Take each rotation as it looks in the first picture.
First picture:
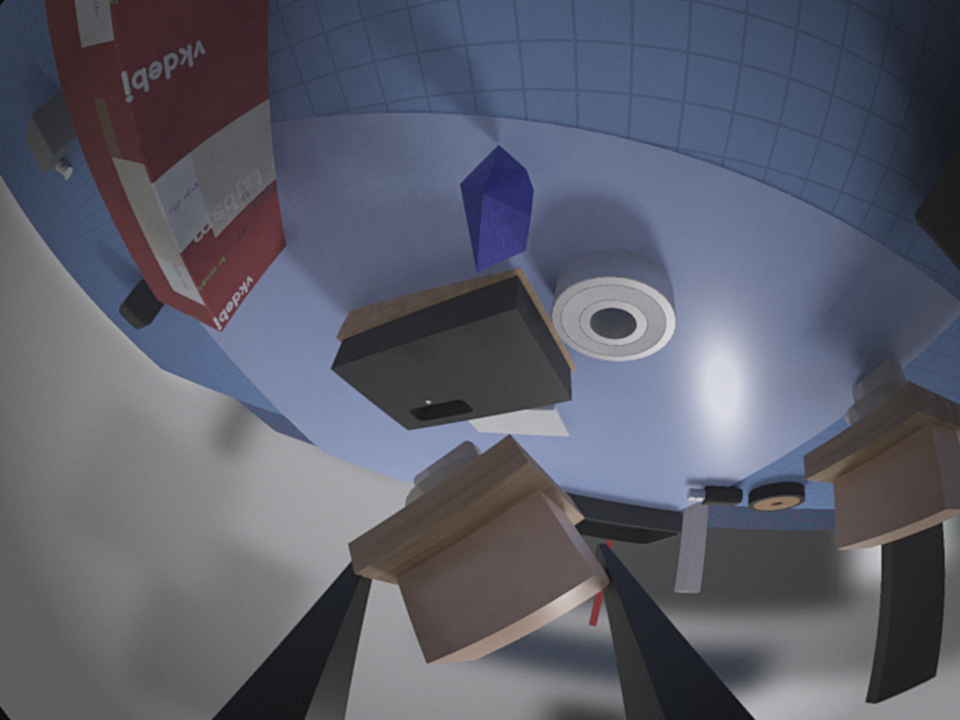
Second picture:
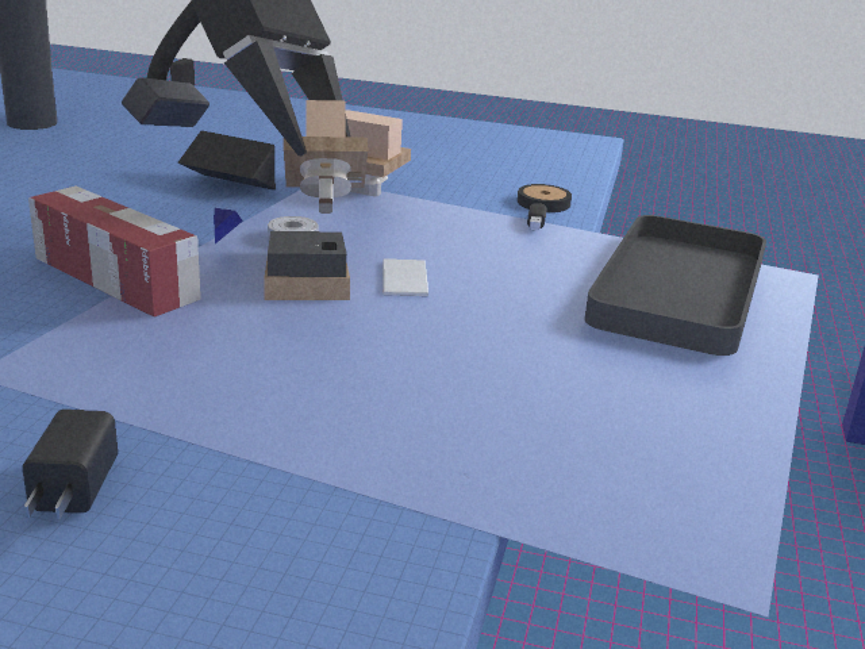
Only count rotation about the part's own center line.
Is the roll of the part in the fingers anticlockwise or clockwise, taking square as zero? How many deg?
anticlockwise, 30 degrees
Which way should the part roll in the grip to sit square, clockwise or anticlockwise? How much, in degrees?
clockwise, 30 degrees
